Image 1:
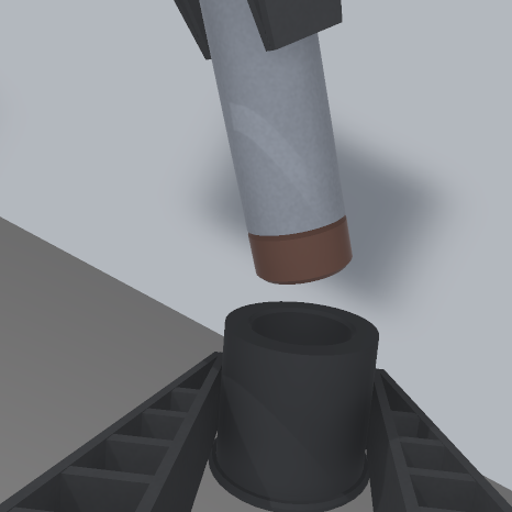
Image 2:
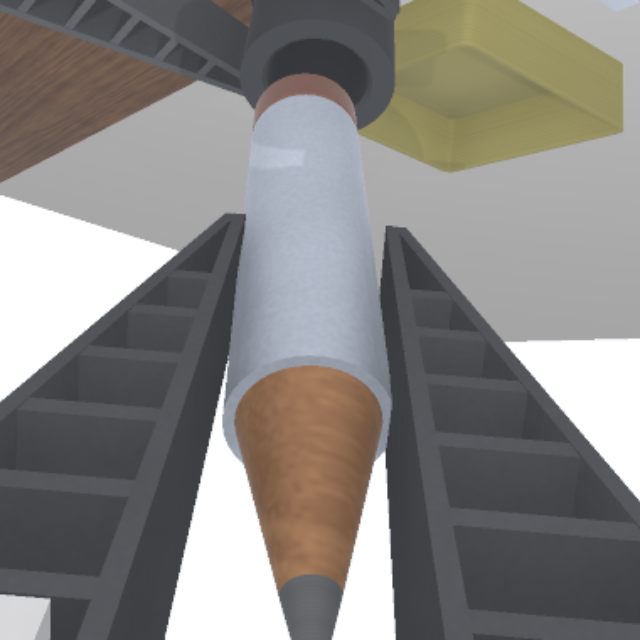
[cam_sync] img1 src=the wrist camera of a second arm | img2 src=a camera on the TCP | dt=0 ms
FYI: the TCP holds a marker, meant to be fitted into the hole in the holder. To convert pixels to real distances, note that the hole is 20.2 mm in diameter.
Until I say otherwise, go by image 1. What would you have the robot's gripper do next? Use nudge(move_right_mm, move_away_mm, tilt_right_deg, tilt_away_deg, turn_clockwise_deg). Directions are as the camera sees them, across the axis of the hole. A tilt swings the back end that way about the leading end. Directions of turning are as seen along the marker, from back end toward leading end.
nudge(0.5, 2.3, 15, 6, 0)
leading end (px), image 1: (304, 267)
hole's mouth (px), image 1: (302, 324)
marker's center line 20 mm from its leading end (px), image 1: (286, 164)
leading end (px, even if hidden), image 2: (304, 117)
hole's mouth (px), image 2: (317, 81)
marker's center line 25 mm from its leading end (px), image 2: (305, 191)
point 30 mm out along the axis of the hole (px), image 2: (306, 197)
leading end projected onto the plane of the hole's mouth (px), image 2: (309, 74)
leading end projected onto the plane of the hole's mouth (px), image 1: (299, 328)
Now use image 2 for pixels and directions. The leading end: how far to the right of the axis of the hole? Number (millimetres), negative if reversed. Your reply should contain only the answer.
-2
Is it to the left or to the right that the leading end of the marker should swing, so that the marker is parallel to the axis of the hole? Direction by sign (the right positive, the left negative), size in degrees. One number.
3
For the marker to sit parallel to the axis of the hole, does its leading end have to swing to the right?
yes
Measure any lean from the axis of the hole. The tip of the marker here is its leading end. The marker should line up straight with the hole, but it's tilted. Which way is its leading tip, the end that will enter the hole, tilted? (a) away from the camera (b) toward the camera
a
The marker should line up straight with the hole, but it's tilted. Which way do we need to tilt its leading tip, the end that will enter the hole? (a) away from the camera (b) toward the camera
b
